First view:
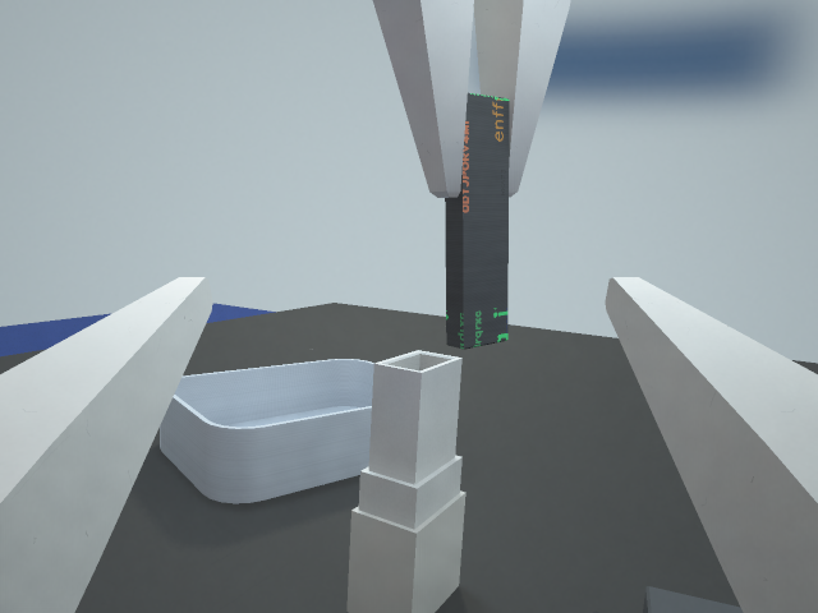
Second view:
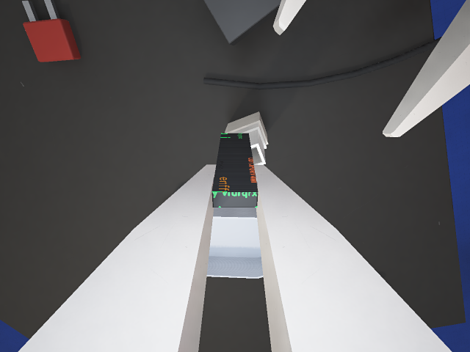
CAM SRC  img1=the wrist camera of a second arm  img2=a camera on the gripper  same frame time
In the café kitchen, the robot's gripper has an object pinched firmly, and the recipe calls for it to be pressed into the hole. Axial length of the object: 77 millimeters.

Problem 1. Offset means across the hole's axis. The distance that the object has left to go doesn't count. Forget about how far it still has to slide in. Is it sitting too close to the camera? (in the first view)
Yes
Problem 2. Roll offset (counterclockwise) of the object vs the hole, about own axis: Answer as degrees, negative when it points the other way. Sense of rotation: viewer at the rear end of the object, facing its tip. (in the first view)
-22
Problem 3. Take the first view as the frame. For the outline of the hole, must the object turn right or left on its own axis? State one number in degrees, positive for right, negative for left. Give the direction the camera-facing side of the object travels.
22
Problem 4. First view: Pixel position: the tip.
[477, 343]
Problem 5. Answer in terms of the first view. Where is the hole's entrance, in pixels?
[419, 360]
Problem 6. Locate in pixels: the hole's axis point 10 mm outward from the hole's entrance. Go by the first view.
[421, 332]
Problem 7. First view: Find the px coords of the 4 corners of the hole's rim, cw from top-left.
[383, 363], [420, 352], [453, 357], [419, 370]
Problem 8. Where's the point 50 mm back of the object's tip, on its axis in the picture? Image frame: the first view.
[477, 186]
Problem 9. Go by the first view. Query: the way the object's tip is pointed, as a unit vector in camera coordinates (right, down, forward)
[0.02, 0.99, 0.16]
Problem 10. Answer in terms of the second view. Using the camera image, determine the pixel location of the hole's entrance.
[244, 159]
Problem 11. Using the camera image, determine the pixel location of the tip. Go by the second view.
[234, 138]
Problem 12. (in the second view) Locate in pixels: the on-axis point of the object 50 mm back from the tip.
[234, 171]
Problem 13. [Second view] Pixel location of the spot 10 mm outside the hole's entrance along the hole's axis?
[243, 165]
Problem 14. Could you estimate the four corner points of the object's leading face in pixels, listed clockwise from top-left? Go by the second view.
[221, 133], [248, 133], [247, 143], [222, 143]
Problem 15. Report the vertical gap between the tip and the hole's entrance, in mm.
9.6 mm
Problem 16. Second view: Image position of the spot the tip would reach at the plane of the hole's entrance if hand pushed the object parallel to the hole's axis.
[235, 134]
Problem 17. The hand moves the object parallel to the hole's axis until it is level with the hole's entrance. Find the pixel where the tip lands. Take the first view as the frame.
[475, 372]
